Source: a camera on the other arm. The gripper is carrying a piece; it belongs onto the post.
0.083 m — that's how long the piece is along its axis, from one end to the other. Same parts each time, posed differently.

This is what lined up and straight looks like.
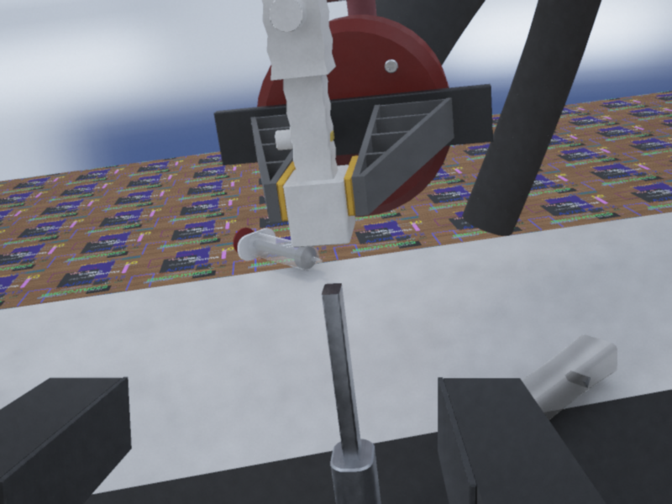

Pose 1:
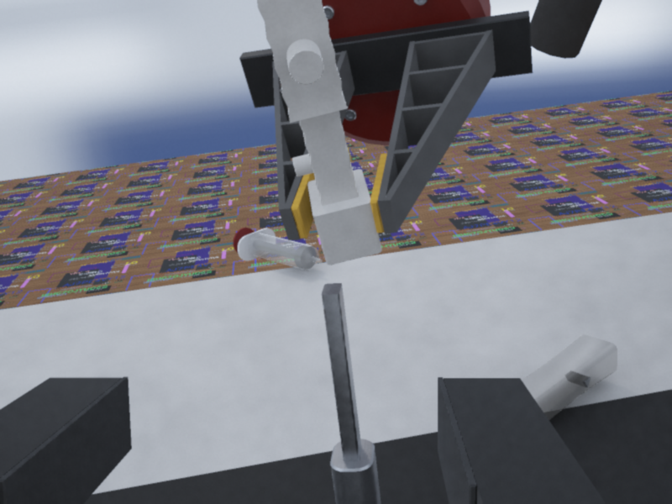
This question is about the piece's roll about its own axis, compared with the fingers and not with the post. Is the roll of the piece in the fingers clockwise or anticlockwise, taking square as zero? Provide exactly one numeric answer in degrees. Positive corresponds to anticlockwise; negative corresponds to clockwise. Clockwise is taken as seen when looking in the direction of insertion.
17
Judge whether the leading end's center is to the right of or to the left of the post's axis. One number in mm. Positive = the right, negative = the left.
6.8
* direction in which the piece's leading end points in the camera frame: [0.21, 0.78, 0.58]

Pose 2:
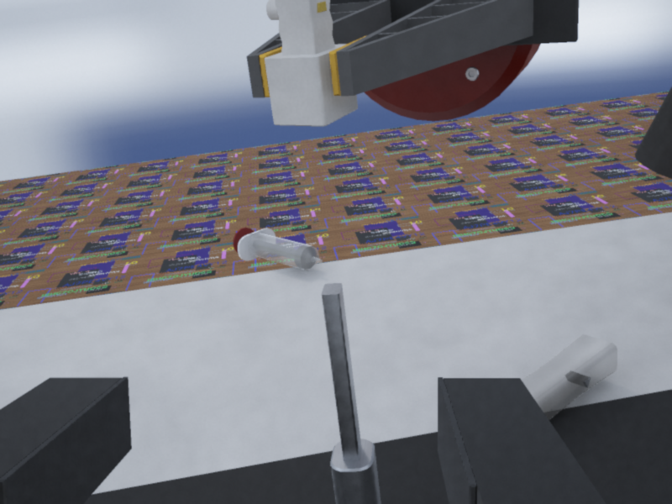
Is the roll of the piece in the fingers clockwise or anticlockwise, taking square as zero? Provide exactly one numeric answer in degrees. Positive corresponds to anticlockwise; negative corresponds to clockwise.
-6
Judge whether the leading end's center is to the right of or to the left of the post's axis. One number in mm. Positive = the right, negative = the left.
1.7
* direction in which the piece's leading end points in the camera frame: [0.11, 0.91, 0.40]

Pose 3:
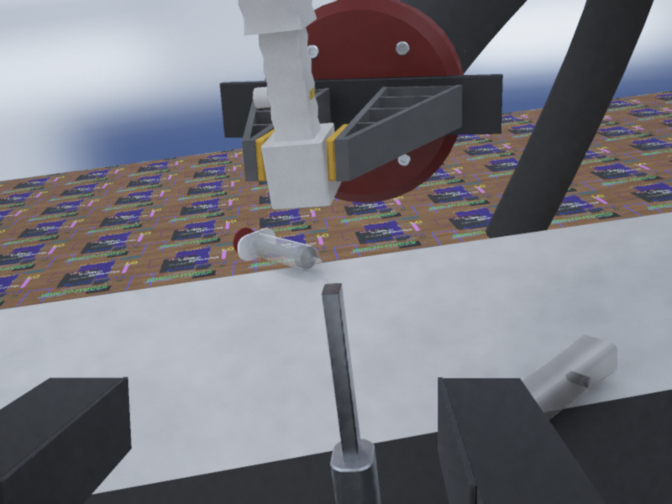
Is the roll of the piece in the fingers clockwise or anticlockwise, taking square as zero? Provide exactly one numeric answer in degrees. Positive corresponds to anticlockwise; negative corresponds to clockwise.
0
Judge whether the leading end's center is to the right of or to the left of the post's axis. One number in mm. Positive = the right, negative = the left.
-3.2
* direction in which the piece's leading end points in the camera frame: [0.13, 0.90, 0.41]
